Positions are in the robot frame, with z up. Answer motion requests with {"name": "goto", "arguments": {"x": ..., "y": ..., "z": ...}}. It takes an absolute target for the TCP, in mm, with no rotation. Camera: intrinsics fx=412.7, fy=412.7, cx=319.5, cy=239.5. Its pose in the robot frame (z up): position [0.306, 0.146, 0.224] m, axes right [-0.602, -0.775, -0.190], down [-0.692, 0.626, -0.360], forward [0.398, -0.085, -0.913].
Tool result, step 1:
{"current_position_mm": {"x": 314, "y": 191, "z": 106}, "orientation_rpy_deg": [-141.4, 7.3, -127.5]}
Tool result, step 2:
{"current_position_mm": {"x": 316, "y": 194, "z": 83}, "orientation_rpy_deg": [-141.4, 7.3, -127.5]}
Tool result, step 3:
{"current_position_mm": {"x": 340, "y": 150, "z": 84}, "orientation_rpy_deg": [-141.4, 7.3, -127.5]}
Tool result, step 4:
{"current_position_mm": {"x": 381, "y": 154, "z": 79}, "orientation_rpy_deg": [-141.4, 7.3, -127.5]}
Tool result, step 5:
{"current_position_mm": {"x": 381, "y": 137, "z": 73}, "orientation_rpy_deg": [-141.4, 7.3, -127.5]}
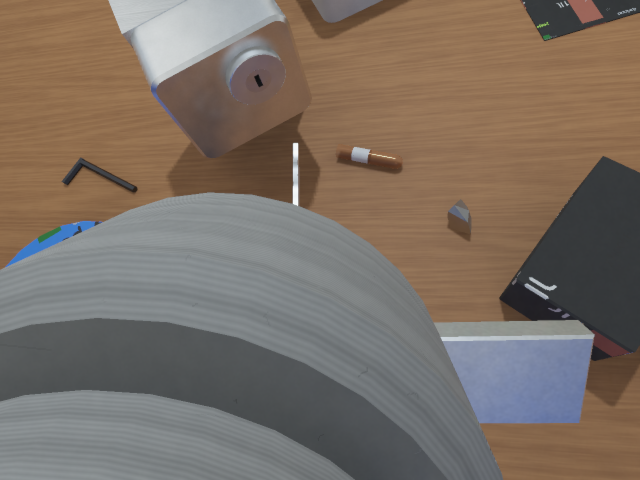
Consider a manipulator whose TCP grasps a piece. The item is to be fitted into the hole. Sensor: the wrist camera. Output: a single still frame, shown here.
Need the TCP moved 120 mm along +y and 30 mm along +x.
{"name": "goto", "arguments": {"x": 411, "y": 257, "z": 73}}
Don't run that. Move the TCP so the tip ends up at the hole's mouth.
{"name": "goto", "arguments": {"x": 422, "y": 129, "z": 73}}
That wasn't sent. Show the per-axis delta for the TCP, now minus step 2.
{"x": 65, "y": -57, "z": -10}
